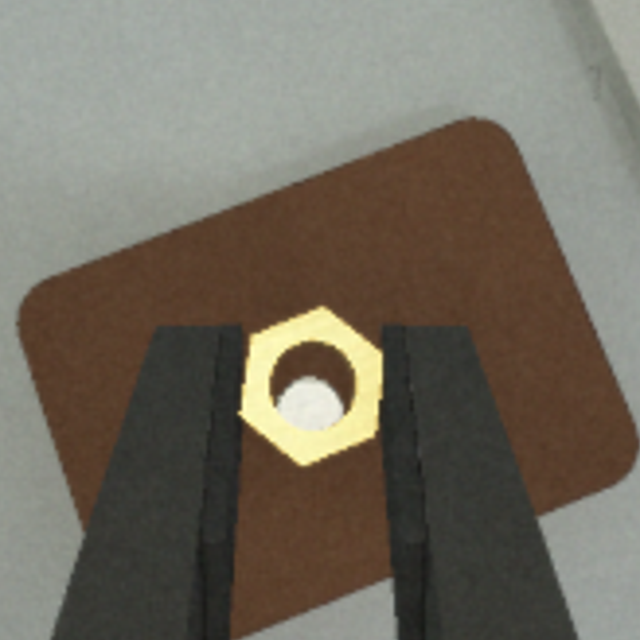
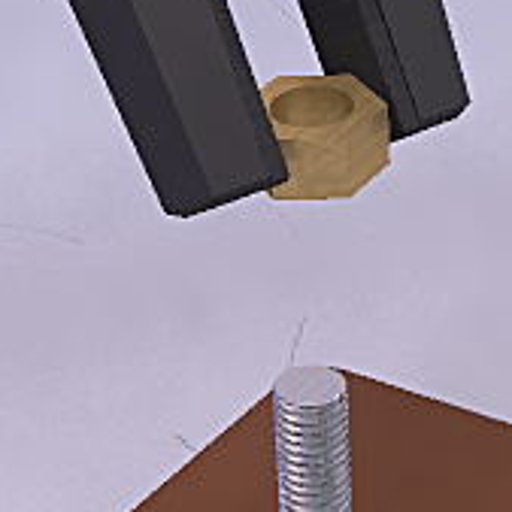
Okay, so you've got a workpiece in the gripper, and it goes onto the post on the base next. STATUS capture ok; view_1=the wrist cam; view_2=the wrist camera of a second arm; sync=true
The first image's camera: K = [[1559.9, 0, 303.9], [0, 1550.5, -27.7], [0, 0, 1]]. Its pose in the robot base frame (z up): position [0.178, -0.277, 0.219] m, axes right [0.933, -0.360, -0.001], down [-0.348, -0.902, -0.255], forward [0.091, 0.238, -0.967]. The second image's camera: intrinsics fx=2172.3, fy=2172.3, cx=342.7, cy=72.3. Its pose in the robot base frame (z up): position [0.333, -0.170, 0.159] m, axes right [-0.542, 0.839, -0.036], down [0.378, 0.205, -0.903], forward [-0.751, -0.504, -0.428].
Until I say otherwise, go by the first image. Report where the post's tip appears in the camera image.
[309, 413]

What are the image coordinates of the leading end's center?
[310, 387]

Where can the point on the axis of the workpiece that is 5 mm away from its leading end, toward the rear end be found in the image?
[312, 385]

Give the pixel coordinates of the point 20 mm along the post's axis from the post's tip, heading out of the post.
[309, 417]

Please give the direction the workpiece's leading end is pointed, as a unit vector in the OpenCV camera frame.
[-0.03, 0.29, 0.96]

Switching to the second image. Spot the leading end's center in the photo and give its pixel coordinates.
[315, 167]

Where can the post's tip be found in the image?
[309, 383]

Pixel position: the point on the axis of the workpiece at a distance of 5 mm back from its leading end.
[312, 122]

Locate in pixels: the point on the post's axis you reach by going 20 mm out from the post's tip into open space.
[300, 216]

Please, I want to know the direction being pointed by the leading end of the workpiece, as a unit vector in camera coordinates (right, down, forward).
[0.04, 0.88, 0.47]

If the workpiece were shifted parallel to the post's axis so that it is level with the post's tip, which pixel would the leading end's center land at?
[325, 396]

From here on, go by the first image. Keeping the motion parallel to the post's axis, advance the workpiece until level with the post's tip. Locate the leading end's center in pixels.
[310, 386]

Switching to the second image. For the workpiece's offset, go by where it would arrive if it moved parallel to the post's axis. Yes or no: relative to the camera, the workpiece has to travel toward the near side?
No

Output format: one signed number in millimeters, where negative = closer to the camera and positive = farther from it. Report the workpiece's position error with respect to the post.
-2.6

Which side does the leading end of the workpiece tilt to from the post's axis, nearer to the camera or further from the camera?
Further

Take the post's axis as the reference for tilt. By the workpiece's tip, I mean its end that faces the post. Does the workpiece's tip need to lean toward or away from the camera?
It needs to lean toward the camera.
